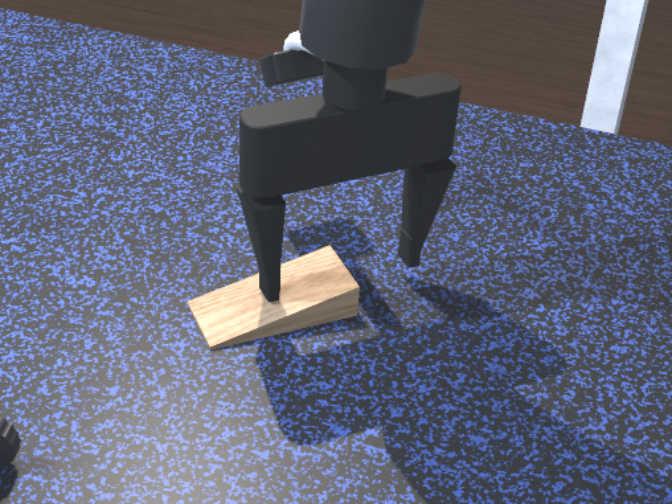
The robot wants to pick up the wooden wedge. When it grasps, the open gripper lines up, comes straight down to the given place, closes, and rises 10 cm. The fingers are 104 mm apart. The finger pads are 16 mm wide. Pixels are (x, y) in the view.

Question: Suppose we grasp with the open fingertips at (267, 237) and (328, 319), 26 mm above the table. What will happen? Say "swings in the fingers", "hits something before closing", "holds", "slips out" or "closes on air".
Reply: closes on air
